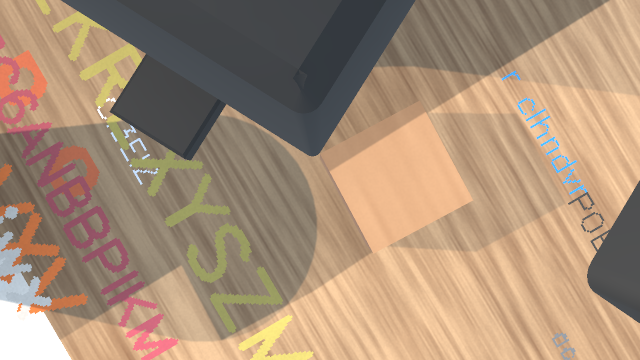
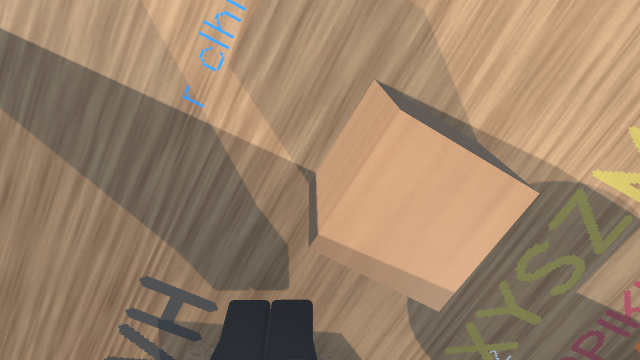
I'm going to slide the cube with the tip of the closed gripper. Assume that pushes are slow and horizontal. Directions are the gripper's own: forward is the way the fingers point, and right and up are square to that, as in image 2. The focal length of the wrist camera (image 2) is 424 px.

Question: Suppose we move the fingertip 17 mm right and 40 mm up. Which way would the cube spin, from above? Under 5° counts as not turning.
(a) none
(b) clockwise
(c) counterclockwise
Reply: b
